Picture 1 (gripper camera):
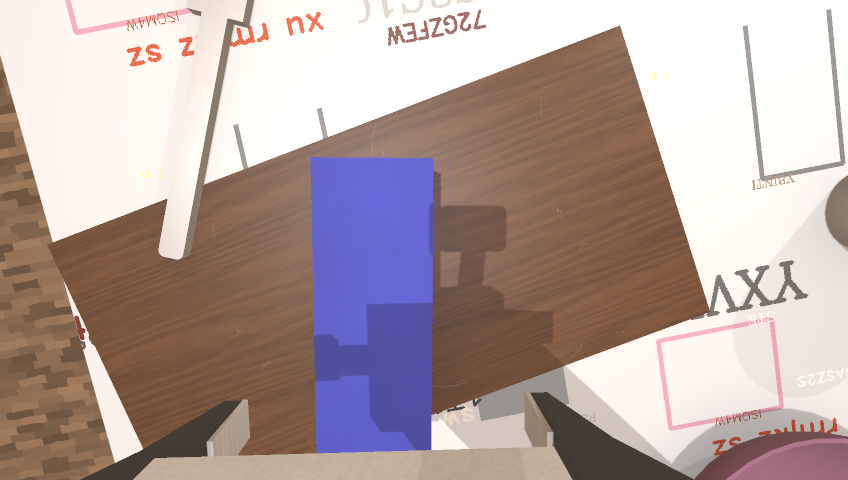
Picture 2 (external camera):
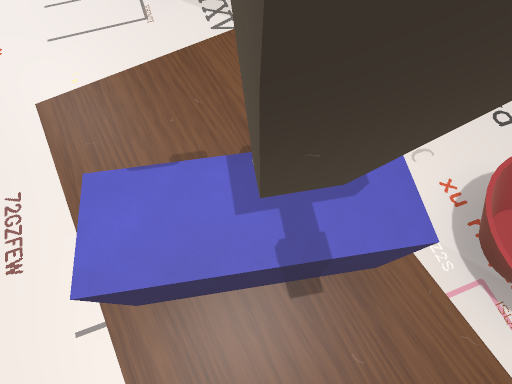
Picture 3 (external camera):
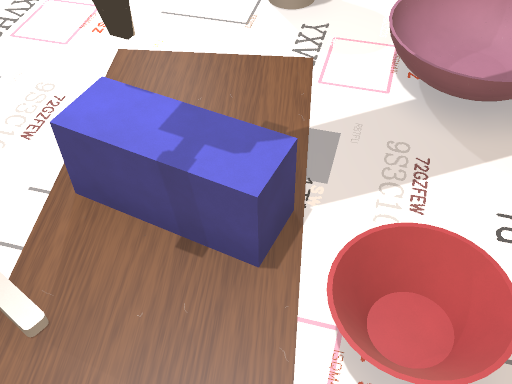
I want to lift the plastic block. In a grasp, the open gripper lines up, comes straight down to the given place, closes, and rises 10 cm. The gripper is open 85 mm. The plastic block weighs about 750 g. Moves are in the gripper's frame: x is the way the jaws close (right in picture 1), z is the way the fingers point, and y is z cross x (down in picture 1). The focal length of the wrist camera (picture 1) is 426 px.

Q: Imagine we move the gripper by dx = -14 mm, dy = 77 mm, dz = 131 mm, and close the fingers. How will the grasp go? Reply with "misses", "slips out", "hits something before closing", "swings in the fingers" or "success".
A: swings in the fingers

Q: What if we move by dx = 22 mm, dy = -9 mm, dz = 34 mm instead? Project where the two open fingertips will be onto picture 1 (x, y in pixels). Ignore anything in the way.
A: (339, 350) and (558, 344)

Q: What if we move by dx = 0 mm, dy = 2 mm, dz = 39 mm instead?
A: (287, 372) and (499, 366)

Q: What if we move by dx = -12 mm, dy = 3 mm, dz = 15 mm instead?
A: (232, 406) and (479, 399)

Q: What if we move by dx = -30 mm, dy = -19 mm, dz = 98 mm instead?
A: (262, 290) and (422, 287)
